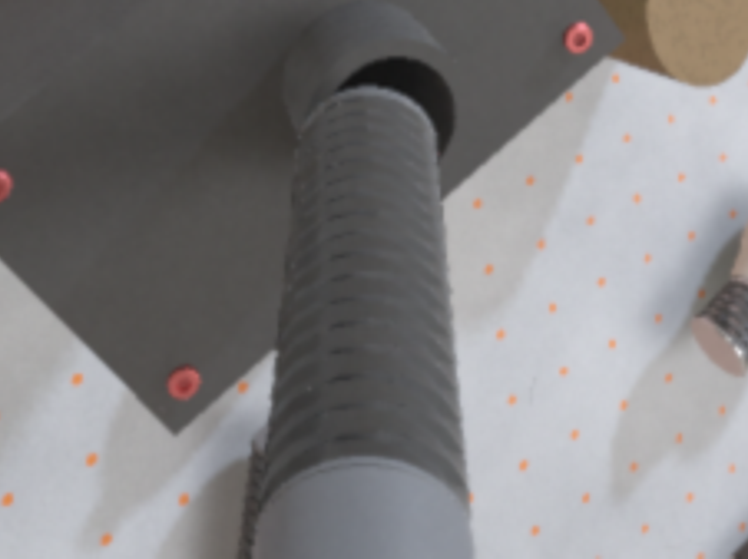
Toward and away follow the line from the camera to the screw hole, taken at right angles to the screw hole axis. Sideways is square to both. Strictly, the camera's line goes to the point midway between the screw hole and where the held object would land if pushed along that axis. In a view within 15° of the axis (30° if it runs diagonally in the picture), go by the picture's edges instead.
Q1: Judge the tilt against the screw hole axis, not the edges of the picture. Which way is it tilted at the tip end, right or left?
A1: right

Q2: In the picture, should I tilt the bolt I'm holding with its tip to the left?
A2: Yes

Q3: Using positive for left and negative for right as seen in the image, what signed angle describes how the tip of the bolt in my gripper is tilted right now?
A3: -18°

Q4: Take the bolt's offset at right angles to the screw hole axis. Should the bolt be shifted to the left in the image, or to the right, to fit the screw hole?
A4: It should be shifted to the right.

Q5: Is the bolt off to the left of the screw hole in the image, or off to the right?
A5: It's off to the left.

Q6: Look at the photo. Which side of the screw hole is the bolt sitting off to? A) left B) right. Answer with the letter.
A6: A

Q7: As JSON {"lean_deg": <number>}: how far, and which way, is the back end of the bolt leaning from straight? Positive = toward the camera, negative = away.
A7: {"lean_deg": -2}

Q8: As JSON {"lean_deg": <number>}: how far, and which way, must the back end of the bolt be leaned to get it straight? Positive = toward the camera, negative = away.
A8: {"lean_deg": 2}
